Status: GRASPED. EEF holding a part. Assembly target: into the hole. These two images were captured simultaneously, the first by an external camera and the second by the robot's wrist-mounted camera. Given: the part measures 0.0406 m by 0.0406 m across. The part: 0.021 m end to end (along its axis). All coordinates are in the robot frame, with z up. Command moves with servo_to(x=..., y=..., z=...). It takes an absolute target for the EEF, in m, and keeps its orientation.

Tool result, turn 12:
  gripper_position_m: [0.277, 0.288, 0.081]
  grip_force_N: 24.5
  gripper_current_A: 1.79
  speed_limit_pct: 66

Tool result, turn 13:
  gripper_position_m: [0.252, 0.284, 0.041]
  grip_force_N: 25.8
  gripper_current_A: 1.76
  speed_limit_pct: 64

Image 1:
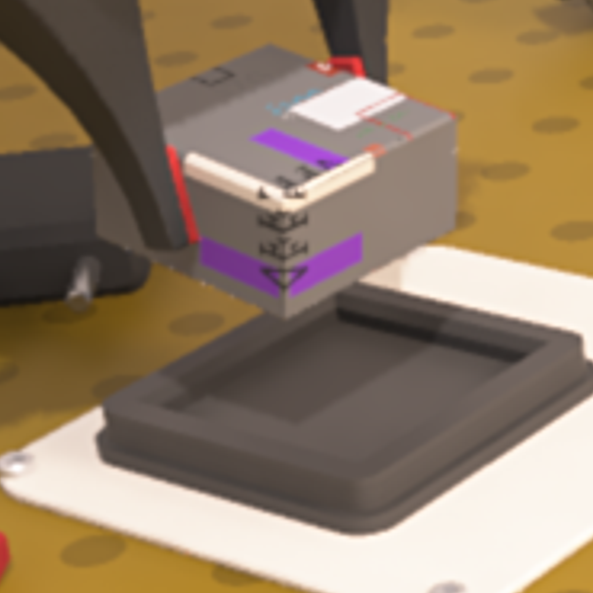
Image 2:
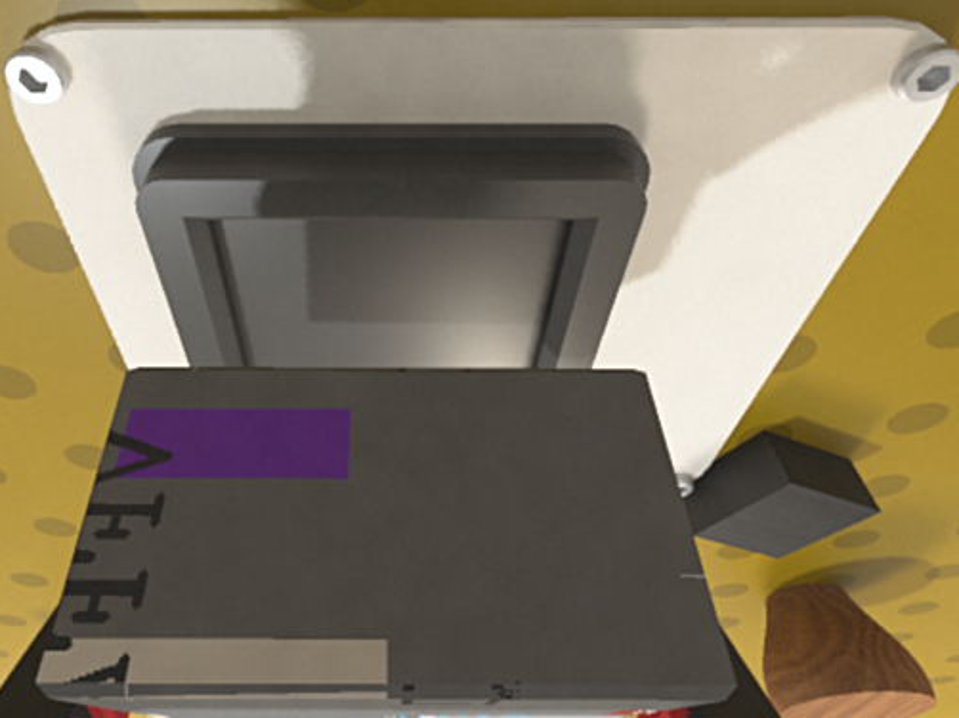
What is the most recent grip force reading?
25.8 N
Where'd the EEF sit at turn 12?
[0.277, 0.288, 0.081]
